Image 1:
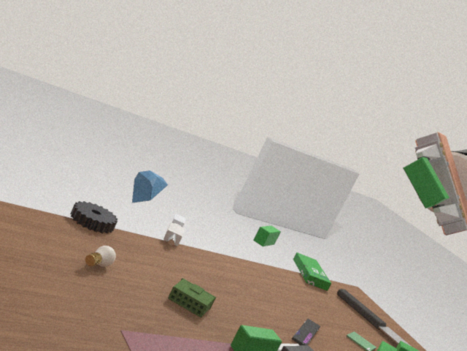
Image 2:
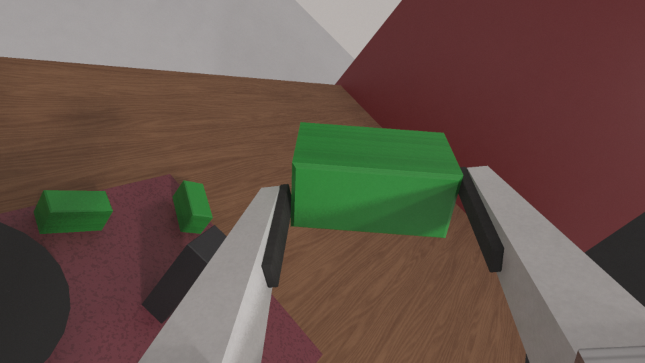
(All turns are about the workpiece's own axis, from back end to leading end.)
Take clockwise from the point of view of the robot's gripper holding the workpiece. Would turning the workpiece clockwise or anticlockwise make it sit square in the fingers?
Anticlockwise
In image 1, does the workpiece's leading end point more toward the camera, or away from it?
Toward
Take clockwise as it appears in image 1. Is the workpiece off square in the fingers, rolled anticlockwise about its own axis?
Yes
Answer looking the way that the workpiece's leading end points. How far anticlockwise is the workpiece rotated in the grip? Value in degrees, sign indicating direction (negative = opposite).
-12
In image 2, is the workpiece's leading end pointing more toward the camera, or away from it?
Away
